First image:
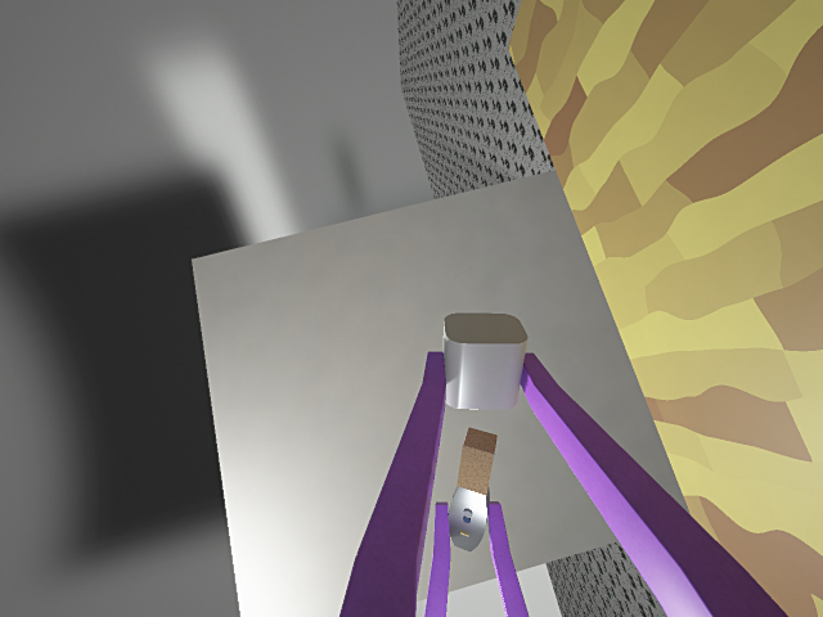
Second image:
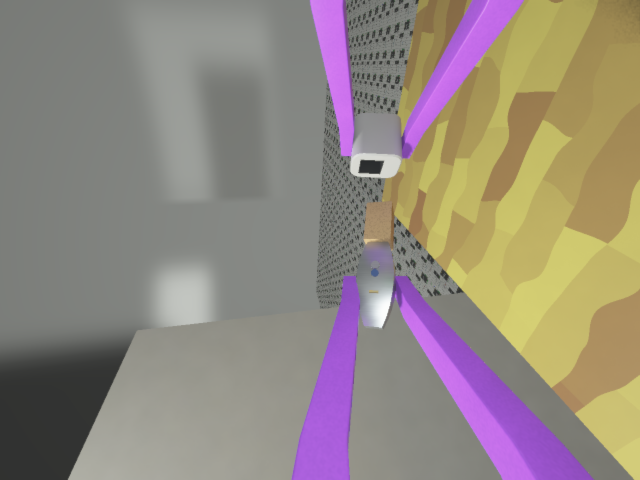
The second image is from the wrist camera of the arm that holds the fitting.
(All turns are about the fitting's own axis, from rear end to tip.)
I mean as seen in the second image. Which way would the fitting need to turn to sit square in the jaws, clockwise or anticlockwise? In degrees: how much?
17° clockwise
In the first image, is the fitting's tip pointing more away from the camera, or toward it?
toward
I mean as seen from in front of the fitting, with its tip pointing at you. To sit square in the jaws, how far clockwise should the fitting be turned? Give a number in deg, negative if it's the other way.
-17
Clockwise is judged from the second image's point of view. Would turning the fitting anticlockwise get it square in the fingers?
no
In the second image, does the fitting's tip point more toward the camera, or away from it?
away
